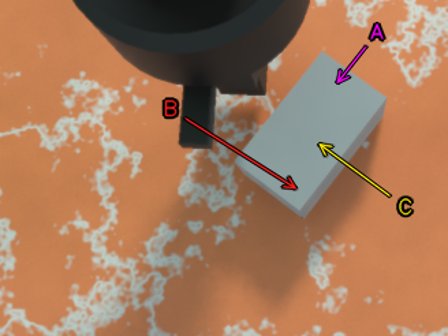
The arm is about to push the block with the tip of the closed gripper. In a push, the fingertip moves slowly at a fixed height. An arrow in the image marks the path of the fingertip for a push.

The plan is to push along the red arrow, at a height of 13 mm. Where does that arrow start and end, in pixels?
From [185, 118] to [295, 188]

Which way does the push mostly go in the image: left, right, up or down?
right

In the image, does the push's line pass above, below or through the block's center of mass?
Below it

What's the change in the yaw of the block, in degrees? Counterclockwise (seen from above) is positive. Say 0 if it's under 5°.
49
